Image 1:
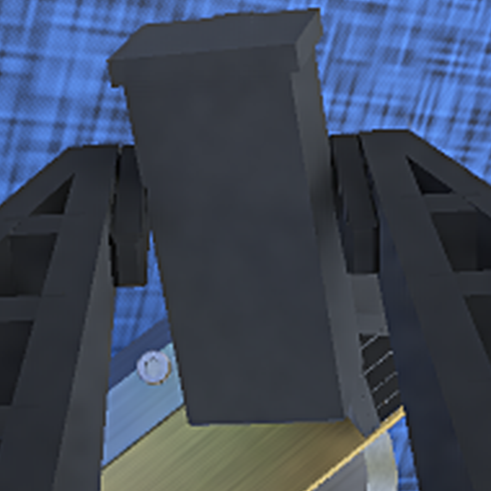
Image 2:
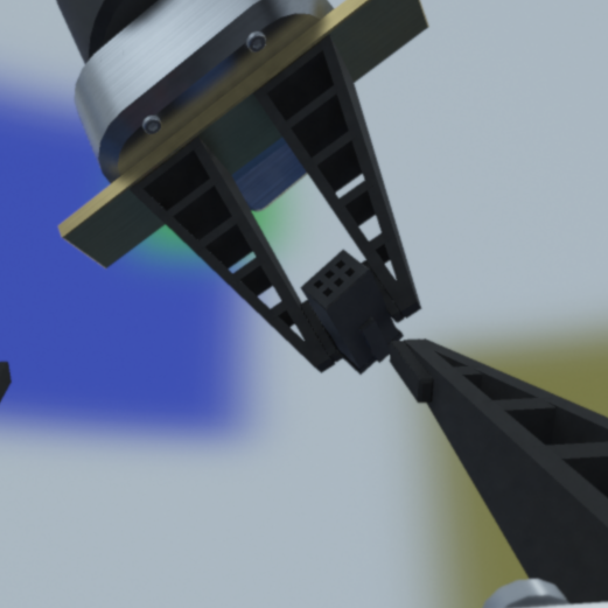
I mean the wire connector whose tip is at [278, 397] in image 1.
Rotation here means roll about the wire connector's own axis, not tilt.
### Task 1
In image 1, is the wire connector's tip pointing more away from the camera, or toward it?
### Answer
Away
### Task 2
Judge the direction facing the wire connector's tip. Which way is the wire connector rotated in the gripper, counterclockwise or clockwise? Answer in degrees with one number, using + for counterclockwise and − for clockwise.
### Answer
15
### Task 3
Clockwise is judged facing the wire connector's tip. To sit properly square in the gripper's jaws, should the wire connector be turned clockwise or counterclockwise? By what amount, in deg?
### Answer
15° clockwise
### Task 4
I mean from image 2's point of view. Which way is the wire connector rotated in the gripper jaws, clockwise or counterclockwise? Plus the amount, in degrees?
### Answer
15° counterclockwise
